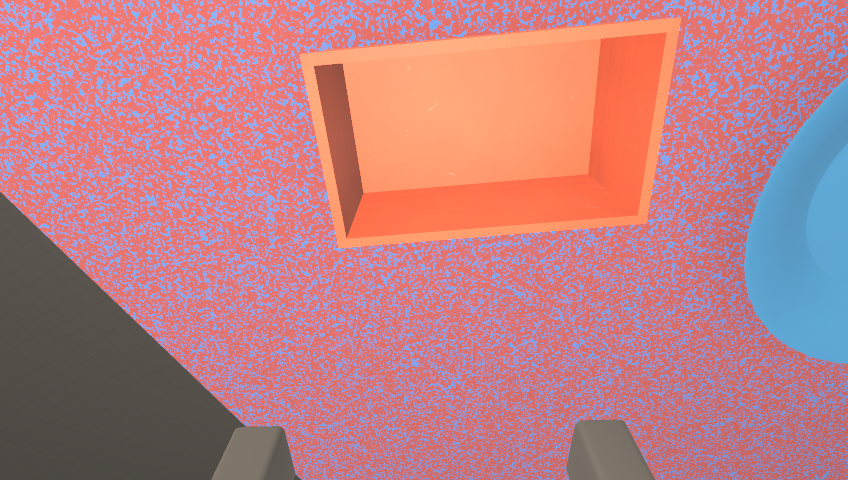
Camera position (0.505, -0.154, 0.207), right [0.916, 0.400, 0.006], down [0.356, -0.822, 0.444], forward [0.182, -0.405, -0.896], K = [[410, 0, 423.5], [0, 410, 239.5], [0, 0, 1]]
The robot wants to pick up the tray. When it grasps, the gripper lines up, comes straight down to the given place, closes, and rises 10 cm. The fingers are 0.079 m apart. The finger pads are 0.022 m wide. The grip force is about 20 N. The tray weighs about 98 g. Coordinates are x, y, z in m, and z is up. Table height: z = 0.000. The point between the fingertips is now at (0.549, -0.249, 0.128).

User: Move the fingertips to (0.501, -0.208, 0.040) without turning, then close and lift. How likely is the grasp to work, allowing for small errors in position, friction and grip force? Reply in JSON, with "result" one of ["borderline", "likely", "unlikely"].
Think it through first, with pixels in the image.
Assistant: Open fingertips: (265, 169) and (455, 165)
Their height above the table: 0.040 m
Way in: clear.
The fingers overlap it by 0.017 m from their tips.
Width at the pads: 0.005 m
Once gripped, the pads press on it head-on.
Weight: about 98 g
Center of mass: (477, 128), 0.061 m horizontally from the middle of where it's gripped
The pads can hold that.
Answer: {"result": "likely"}
